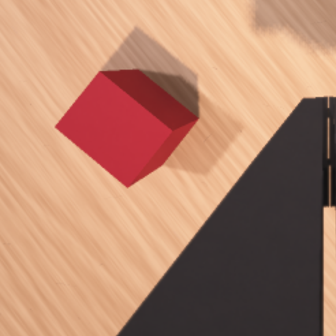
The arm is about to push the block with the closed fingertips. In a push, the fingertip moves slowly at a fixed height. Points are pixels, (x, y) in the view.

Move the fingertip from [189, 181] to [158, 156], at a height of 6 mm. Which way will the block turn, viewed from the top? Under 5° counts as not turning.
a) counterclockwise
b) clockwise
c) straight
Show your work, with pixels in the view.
In the view, it goes mostly left.
The center of mass is at [133, 122]. Projected to the push's height, it's at [144, 118].
The push's line passes below the center of mass.
Pushing left, below the center of mass, turns it clockwise.
Answer: b
